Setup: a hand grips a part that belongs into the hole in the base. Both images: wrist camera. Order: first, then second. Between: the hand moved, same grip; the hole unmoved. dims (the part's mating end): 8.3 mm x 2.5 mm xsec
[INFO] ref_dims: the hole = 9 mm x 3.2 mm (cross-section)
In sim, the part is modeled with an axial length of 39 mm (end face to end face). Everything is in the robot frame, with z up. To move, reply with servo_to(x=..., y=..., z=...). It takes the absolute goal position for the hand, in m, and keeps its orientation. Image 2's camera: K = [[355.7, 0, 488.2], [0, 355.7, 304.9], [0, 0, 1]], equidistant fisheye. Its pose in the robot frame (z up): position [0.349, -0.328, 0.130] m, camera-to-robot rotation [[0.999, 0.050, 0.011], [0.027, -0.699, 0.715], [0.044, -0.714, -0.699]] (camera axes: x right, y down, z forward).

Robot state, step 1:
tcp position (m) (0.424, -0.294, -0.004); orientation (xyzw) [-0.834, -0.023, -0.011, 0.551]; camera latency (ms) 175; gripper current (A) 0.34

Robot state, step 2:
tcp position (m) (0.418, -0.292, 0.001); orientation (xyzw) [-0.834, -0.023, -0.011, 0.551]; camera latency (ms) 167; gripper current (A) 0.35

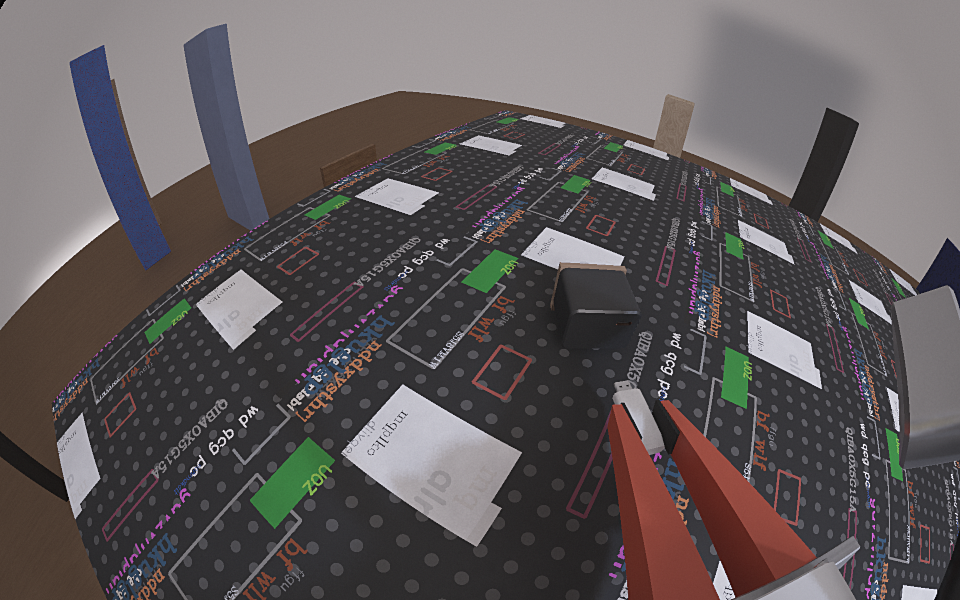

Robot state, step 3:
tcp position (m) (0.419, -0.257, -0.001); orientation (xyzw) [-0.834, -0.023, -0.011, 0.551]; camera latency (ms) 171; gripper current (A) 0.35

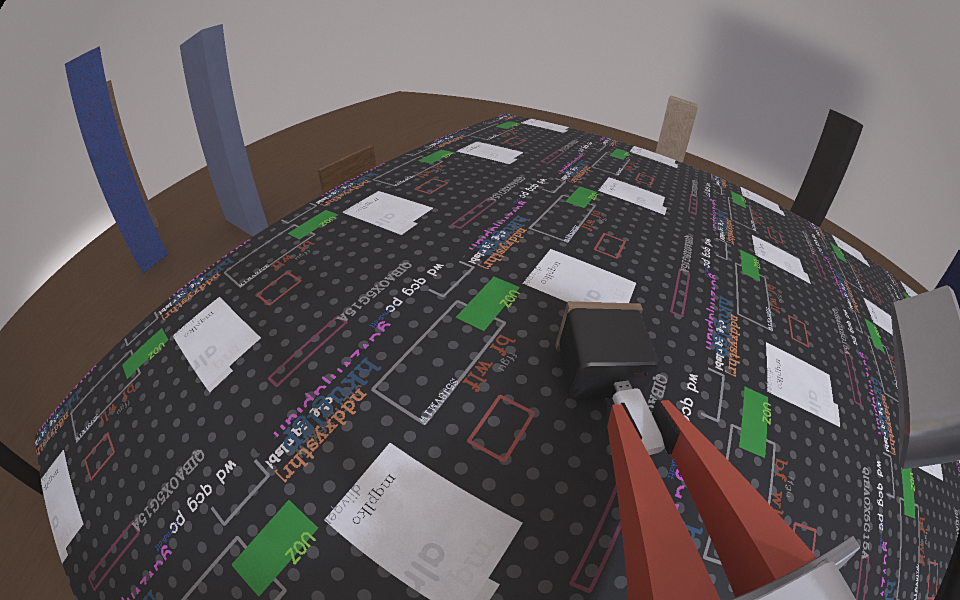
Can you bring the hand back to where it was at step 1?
servo_to(x=0.424, y=-0.294, z=-0.004)
